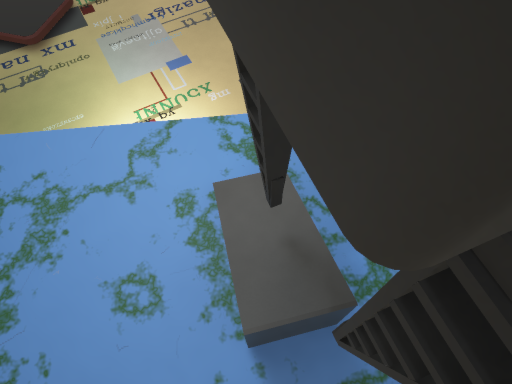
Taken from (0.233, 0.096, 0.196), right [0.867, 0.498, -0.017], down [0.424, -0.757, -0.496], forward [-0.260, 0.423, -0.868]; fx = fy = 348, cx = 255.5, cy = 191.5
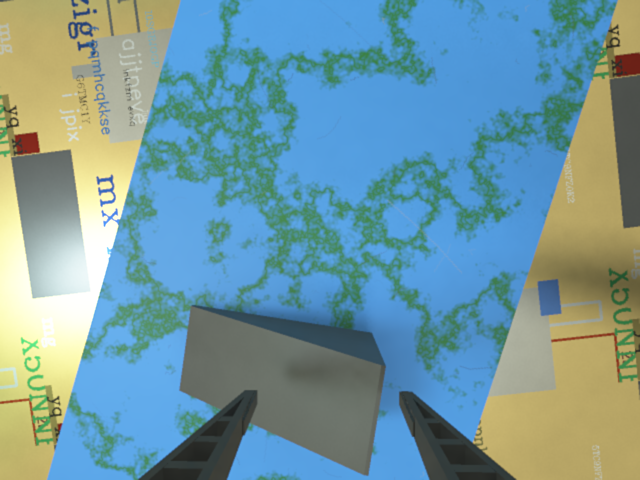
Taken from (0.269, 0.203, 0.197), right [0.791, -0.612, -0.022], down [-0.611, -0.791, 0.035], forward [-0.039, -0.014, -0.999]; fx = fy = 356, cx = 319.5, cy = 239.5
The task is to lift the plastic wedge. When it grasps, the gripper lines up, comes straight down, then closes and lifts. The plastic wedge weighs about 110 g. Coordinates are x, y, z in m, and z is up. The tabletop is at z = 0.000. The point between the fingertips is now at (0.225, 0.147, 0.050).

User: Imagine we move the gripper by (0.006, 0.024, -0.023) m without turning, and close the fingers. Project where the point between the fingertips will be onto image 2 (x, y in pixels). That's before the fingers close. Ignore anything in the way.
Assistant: (308, 327)

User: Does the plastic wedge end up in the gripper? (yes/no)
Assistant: no

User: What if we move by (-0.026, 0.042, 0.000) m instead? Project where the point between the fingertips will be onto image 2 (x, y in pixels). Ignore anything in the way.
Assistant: (217, 355)

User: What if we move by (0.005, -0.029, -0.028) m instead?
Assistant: (370, 411)

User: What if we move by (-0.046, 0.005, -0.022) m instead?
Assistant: (246, 424)

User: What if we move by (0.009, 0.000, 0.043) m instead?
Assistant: (352, 447)

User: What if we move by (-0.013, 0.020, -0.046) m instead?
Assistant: (286, 343)

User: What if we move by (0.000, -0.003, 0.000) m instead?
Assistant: (332, 403)

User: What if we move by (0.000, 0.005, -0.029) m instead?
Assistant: (322, 362)
